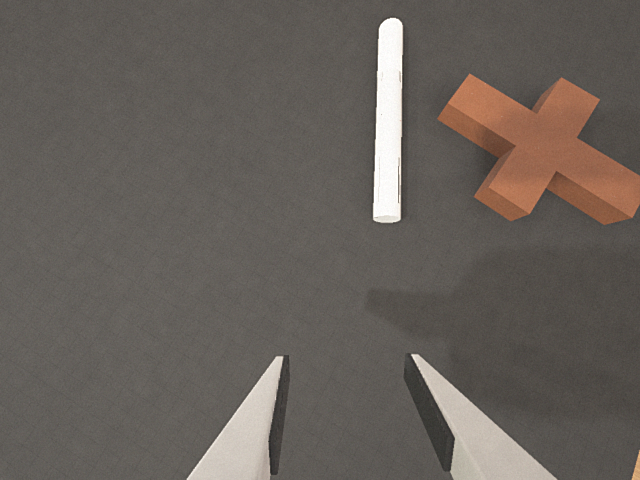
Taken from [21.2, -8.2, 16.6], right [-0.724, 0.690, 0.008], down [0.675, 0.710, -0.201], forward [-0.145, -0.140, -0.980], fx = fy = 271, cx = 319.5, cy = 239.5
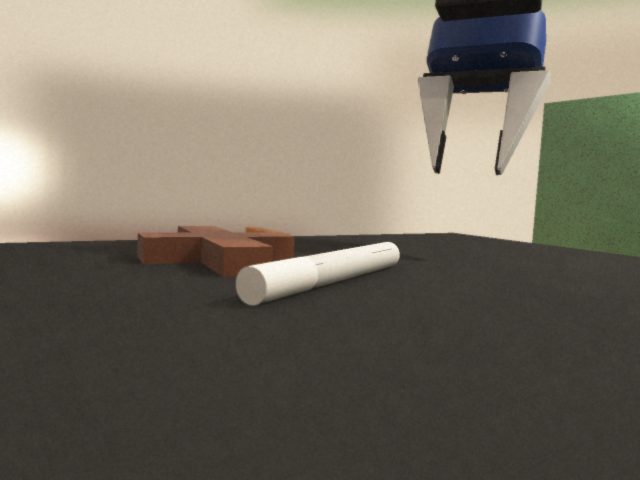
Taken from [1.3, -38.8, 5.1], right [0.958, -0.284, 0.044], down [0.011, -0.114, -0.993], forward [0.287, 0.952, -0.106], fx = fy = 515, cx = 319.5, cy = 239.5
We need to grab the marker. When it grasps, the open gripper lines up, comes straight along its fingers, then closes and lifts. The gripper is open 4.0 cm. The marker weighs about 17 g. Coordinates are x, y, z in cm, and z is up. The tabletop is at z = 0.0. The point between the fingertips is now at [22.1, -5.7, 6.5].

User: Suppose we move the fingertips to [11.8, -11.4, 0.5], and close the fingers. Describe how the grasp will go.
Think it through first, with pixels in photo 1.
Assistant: Open fingertips: [356, 157] and [418, 156]
Their height above the table: 0.5 cm
Way in: clear.
The fingers overlap it by 1.4 cm from their tips.
Width at the pads: 1.6 cm
Once gripped, the pads press on it head-on.
Weight: about 17 g
Center of mass: [388, 116]
The pads can hold that.
Answer: It's held firmly, and lifts cleanly.

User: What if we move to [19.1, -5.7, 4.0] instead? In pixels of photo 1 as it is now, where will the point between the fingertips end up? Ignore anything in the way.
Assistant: [387, 303]

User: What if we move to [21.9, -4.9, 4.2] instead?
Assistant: [359, 362]
